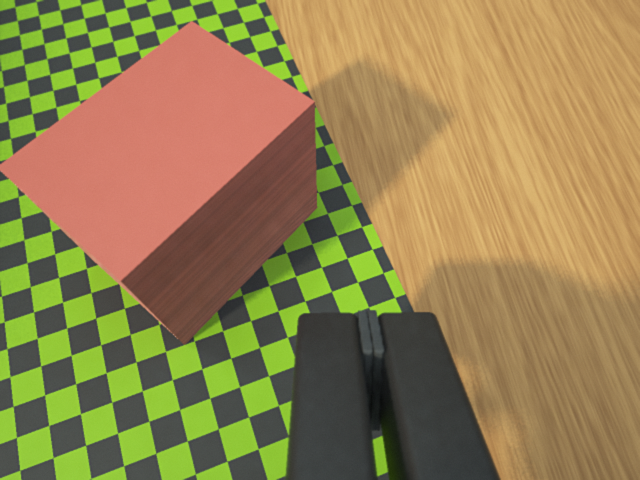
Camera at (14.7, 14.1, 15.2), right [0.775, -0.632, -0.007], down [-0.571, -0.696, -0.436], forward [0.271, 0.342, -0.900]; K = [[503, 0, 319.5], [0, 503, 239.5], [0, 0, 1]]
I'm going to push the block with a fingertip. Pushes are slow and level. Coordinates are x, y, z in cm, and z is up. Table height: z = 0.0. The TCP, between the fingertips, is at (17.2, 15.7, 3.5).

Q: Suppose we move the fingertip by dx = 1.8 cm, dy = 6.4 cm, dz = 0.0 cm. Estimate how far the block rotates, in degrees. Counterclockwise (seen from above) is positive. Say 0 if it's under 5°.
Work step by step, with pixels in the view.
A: The push goes from (365, 347) to (266, 136).
In the view, it goes mostly up.
The center of mass is at (188, 191). Projected to the push's height, it's at (181, 176).
The push's line passes right of the center of mass.
Pushing up, right of the center of mass, turns it counterclockwise.
Answer: 38

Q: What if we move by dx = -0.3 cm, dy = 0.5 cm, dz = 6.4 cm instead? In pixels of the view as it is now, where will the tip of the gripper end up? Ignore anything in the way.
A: (359, 200)

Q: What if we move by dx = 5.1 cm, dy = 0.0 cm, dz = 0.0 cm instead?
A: (511, 225)

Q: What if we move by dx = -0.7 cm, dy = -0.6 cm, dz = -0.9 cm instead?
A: (360, 394)

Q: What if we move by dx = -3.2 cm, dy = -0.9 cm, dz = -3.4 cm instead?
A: (289, 476)

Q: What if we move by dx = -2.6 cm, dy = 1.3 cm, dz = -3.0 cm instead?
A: (257, 395)
